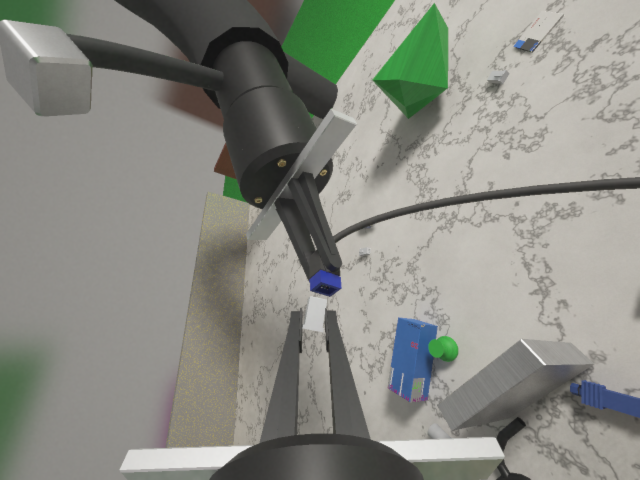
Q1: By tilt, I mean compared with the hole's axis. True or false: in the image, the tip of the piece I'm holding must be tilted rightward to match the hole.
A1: False
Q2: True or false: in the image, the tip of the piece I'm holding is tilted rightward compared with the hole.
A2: True
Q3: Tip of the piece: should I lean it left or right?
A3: Left.
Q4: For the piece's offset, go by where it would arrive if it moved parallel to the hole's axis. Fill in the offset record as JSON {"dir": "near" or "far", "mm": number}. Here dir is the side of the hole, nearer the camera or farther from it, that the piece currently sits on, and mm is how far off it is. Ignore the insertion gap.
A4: {"dir": "near", "mm": 2}
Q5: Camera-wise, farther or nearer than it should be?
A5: Nearer
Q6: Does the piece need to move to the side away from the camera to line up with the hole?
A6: Yes
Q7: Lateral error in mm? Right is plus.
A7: -4 mm
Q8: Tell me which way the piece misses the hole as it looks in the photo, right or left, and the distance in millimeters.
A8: Left, 4 millimeters
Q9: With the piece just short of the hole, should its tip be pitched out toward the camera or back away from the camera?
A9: Back away from the camera
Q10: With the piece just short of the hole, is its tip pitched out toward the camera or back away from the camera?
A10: Out toward the camera
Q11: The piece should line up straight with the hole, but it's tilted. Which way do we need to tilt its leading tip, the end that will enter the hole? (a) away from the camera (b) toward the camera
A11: a
